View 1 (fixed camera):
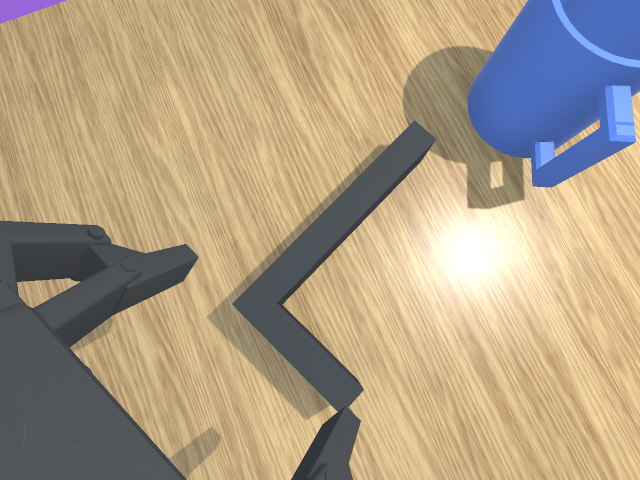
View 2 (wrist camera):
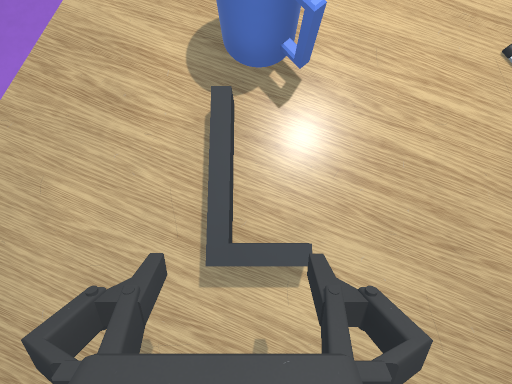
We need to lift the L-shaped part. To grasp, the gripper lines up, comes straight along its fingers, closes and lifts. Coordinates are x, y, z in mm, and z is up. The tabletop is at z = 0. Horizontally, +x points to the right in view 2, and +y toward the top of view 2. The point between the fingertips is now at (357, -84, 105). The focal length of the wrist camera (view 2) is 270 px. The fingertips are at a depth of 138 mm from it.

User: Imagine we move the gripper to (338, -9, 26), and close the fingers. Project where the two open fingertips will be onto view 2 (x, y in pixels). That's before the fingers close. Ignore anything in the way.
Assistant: (178, 165) and (264, 165)

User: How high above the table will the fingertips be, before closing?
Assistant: 26 mm

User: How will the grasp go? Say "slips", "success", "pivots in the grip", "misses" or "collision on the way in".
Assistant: success
